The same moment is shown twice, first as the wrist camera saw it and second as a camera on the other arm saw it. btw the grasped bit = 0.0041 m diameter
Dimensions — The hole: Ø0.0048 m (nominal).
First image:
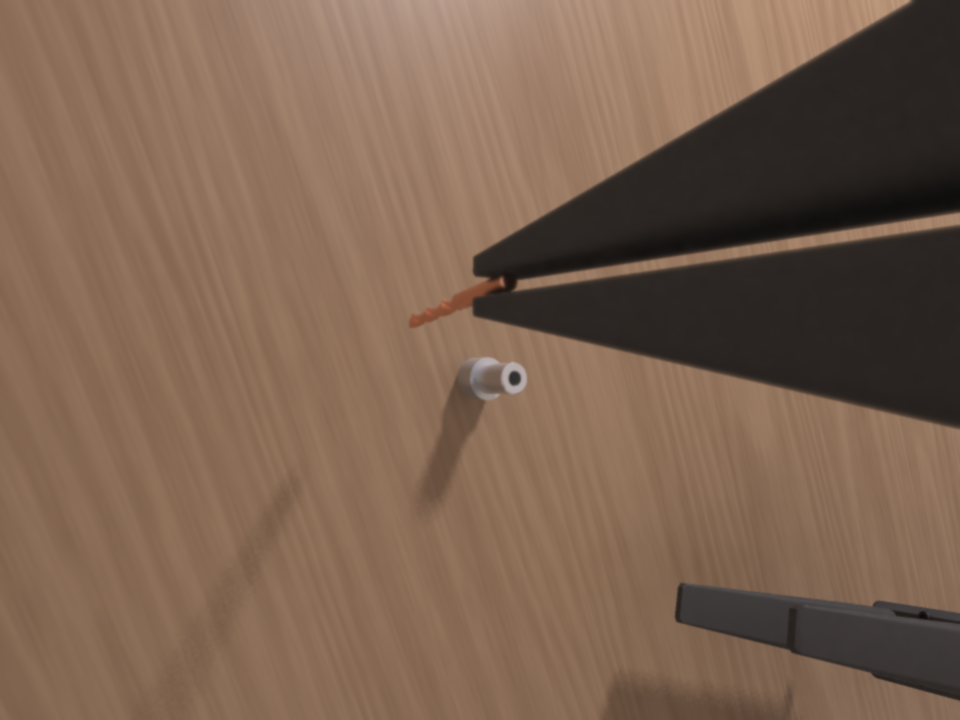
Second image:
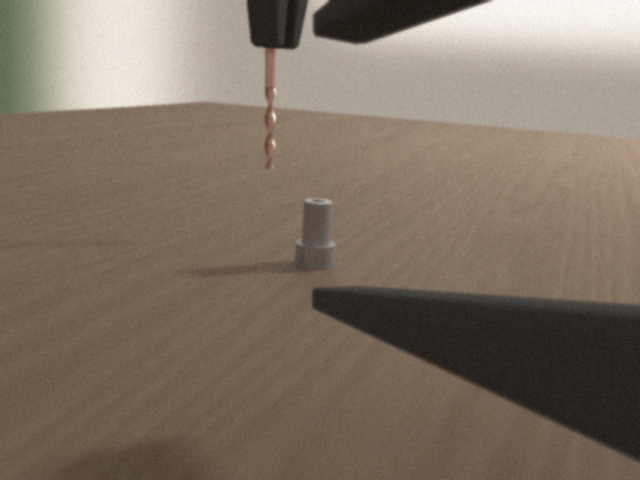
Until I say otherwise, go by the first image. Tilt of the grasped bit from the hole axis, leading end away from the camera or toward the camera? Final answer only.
Away
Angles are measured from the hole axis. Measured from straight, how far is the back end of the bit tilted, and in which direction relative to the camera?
6°, toward the camera
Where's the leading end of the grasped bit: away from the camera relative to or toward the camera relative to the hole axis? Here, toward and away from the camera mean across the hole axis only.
Toward
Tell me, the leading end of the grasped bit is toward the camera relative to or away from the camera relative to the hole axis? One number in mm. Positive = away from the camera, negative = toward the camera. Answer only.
-36.5
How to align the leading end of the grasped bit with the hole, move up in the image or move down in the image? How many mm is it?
18.4 mm down
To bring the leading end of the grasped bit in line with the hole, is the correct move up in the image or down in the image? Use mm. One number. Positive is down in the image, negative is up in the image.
18.4
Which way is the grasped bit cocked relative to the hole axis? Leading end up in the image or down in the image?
Down
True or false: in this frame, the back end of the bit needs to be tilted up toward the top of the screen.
False
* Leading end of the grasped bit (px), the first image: (412, 321)
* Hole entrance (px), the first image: (515, 378)
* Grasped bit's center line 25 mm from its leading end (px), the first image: (449, 305)
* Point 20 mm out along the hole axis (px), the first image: (556, 378)
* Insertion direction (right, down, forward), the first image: [-0.55, 0.03, 0.84]
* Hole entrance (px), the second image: (318, 200)
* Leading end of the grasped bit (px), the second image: (269, 168)
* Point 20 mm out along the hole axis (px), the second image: (321, 141)
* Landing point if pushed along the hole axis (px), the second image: (268, 180)
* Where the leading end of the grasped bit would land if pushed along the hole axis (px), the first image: (404, 322)
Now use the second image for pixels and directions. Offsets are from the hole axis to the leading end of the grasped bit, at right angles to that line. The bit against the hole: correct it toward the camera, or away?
toward the camera
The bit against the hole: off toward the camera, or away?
away
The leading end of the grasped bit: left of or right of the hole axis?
Left
